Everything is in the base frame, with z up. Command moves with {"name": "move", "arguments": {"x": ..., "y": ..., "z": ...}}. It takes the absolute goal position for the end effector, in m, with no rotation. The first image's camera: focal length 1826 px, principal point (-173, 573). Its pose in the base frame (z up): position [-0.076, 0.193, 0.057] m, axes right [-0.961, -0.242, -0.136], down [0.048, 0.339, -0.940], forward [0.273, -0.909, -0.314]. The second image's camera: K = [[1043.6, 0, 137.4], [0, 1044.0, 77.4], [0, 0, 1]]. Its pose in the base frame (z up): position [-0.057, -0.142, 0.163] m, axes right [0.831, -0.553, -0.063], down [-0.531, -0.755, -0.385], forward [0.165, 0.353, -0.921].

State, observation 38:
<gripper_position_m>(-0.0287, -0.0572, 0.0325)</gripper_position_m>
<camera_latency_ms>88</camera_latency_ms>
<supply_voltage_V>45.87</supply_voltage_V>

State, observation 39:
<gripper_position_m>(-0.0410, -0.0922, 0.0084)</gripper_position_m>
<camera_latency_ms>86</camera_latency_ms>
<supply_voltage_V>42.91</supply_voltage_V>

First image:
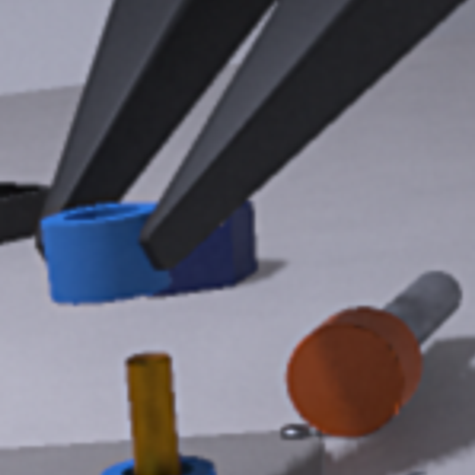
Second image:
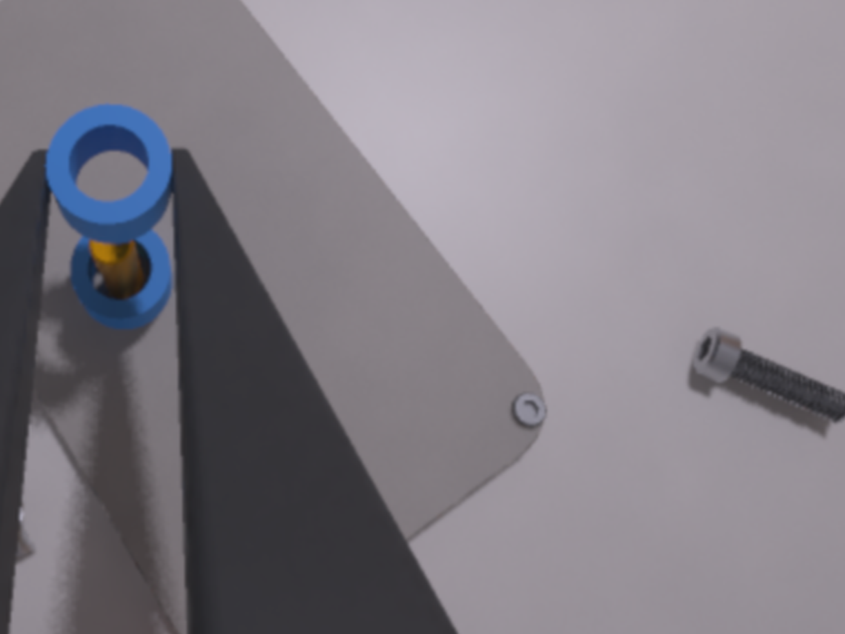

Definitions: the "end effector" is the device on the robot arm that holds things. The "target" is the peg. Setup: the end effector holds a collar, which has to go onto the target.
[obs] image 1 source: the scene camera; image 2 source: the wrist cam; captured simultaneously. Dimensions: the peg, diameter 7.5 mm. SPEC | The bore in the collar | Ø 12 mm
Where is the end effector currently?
(-0.0410, -0.0922, 0.0084)
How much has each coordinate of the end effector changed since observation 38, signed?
(-0.0123, -0.0350, -0.0241)
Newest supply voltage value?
42.91 V
